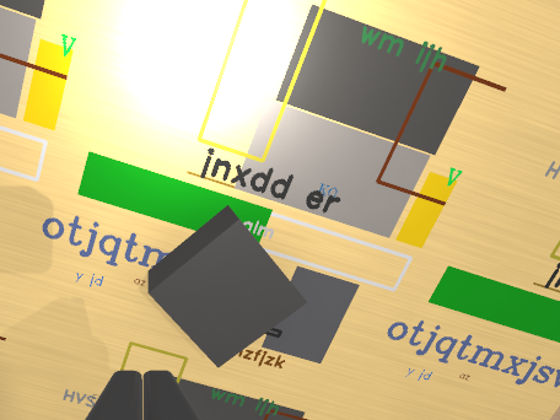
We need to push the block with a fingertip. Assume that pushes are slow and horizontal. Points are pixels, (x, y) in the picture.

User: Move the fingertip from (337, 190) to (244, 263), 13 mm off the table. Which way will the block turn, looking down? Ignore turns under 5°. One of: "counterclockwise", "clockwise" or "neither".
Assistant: neither

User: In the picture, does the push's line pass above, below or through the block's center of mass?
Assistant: Through it

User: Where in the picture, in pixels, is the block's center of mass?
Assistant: (223, 285)

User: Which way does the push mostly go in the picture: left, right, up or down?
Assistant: left
